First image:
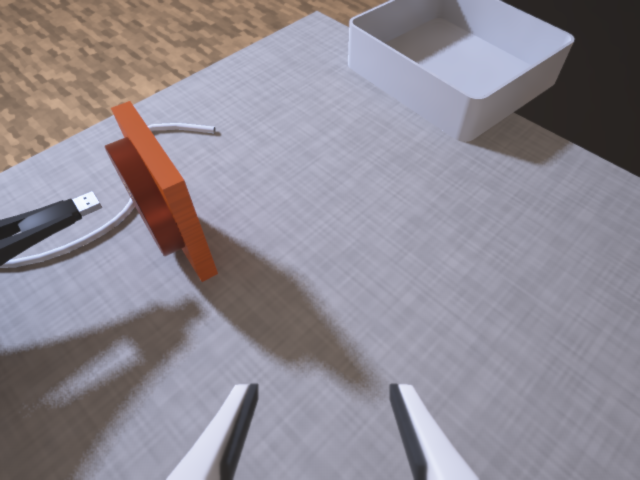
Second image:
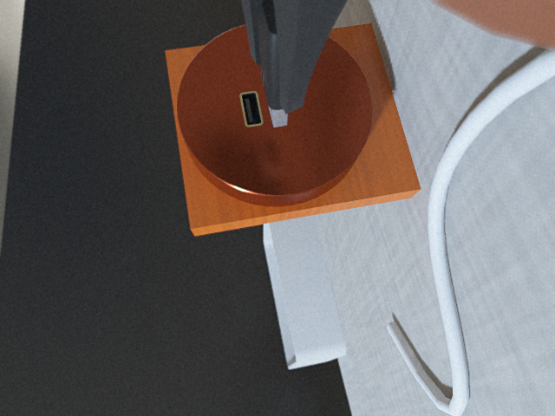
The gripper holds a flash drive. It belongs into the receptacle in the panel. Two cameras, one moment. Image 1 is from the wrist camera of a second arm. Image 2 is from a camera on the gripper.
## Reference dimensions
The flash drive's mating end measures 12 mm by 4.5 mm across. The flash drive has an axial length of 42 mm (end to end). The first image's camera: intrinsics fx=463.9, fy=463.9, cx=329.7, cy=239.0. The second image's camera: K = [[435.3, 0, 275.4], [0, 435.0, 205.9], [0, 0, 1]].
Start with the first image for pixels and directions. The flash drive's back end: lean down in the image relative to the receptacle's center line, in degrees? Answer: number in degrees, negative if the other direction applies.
0

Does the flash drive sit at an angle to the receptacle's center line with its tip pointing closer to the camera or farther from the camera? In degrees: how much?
3° farther

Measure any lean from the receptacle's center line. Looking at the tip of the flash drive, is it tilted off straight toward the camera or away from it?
Away

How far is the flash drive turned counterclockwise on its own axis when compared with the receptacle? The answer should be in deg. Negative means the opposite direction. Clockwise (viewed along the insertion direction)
1

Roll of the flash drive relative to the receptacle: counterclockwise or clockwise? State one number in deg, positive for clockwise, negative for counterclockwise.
-1

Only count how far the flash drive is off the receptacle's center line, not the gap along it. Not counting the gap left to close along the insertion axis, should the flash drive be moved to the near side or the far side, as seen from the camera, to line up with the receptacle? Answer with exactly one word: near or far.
near

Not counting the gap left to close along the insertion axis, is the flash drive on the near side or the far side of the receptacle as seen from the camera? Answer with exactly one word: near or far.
far

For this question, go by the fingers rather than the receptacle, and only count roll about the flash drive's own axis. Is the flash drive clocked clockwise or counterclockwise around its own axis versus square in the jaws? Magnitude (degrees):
15° clockwise

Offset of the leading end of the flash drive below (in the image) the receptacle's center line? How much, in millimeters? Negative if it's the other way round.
-3.0

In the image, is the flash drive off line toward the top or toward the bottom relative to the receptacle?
Toward the top

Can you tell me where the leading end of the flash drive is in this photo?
[97, 199]

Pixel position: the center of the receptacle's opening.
[128, 191]

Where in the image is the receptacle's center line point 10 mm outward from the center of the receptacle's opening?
[111, 199]

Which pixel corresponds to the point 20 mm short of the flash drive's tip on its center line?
[62, 214]

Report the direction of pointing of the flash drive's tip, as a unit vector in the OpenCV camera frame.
[0.80, -0.46, 0.39]

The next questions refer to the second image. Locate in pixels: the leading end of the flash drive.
[276, 110]

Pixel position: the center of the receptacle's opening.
[251, 108]

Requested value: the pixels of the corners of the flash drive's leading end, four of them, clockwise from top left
[265, 95], [279, 93], [287, 125], [273, 128]

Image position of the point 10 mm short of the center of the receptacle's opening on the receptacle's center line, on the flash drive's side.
[251, 94]

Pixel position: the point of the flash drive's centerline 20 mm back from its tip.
[276, 72]

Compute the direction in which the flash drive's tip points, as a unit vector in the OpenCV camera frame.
[0.00, 0.32, 0.95]

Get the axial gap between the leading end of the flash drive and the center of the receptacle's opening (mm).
17.1

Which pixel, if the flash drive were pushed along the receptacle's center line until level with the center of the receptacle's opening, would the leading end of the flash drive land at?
[274, 133]

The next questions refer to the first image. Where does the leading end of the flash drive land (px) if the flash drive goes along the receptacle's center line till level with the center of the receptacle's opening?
[125, 187]

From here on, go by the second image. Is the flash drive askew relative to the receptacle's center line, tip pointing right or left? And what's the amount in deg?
3° right

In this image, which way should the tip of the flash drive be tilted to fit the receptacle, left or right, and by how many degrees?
Left, 3 degrees
